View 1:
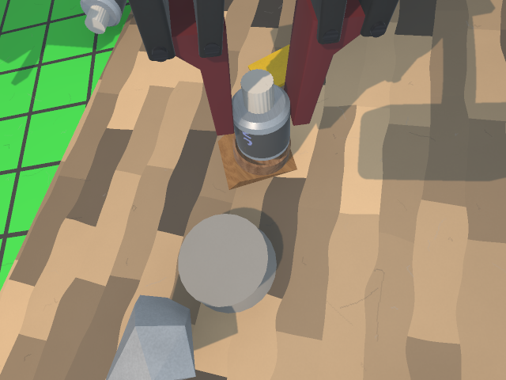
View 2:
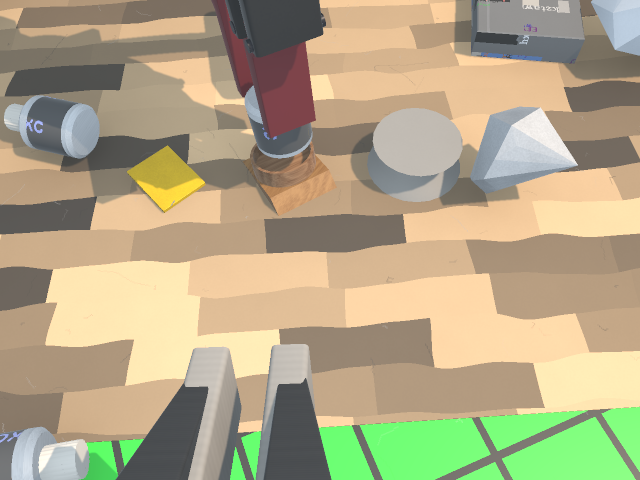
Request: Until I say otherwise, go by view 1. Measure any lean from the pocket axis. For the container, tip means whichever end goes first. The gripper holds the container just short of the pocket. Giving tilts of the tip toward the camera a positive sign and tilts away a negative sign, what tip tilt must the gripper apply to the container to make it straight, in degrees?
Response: -2°
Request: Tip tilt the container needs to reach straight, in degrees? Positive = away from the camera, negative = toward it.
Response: +2°
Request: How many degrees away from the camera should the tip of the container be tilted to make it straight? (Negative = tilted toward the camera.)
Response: 2°
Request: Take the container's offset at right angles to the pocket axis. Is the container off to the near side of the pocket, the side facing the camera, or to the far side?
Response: near
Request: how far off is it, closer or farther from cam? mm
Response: closer, 2.8 mm
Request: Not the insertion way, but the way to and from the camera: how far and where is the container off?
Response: 2.8 mm too close to the camera
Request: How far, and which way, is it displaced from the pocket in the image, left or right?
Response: 0.8 mm right
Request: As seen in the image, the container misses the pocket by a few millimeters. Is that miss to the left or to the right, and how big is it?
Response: To the right, 0.8 mm
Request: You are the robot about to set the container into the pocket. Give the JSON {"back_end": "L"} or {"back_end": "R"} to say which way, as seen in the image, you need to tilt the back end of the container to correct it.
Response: {"back_end": "R"}
